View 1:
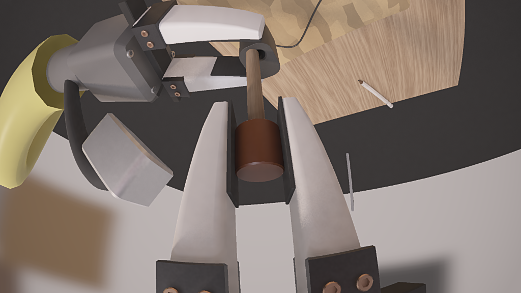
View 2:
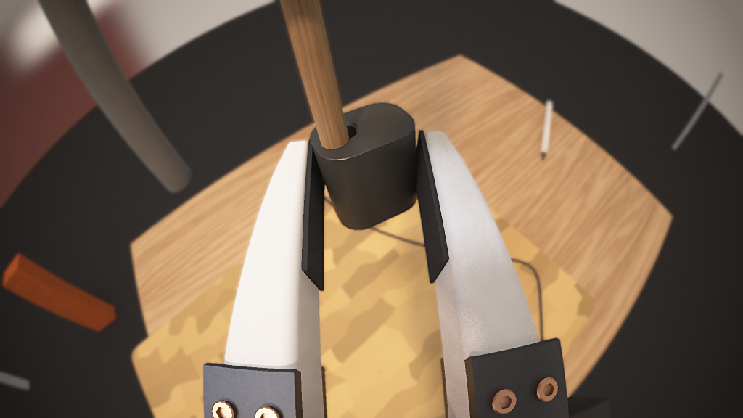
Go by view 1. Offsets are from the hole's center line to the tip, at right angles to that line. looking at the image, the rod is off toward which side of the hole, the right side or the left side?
the left side
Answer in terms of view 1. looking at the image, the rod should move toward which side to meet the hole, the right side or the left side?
the right side
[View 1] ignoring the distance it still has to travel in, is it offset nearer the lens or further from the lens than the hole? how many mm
nearer the lens, 1 mm
